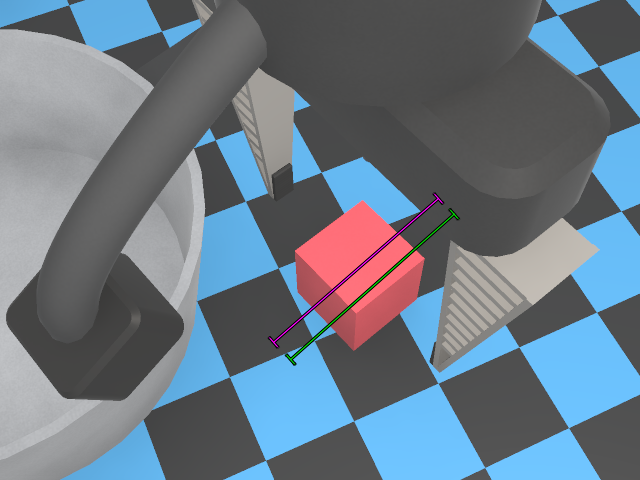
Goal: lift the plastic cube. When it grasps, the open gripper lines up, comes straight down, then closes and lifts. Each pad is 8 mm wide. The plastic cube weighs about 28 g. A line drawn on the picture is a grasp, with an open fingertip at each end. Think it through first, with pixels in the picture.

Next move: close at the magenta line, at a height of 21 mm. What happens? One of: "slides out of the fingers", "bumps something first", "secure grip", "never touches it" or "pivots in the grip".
Open fingertips: [273, 342] and [438, 198]
Way in: clear.
The fingers overlap it by 10 mm from their tips.
Width at the pads: 31 mm
Once gripped, the pads press on it head-on.
Weight: about 28 g
Center of mass: [358, 276], 0 mm horizontally from the middle of where it's gripped
The pads can hold that.
Answer: secure grip
